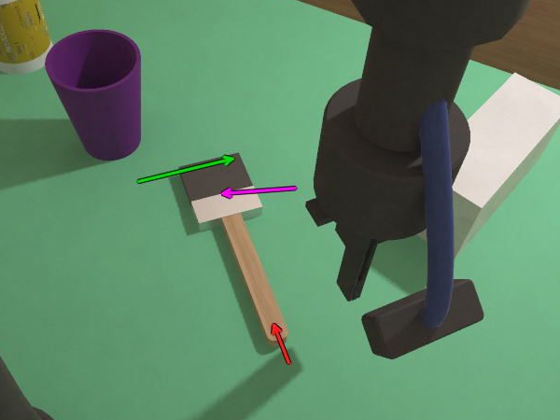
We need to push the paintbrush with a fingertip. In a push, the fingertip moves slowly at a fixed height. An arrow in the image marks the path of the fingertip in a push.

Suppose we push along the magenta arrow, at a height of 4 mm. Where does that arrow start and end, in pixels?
From [295, 188] to [222, 193]

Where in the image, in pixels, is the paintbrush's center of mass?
[231, 220]

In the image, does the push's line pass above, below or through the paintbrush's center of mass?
Above it

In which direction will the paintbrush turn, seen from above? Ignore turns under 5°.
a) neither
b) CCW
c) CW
b
